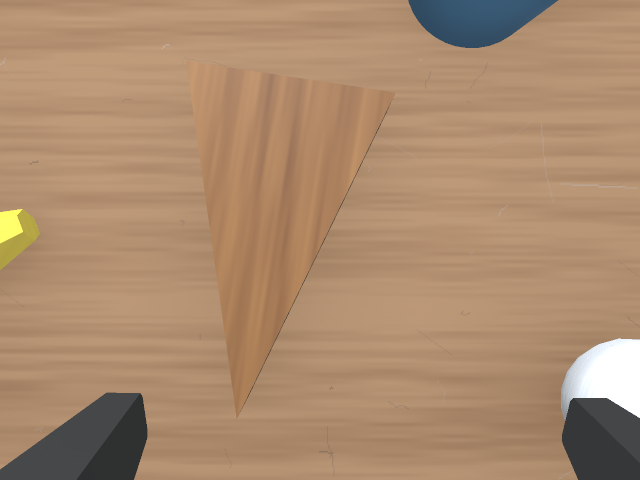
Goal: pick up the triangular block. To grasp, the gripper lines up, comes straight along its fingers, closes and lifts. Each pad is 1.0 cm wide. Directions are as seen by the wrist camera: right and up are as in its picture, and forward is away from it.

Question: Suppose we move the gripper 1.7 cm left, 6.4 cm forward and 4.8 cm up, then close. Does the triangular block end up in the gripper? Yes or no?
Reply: Yes

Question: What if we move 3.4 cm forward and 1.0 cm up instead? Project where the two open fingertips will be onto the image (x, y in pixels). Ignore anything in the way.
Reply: (190, 327) and (501, 331)

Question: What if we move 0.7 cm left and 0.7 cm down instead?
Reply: (109, 449) and (530, 453)

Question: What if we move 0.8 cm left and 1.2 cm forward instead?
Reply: (126, 393) and (499, 397)
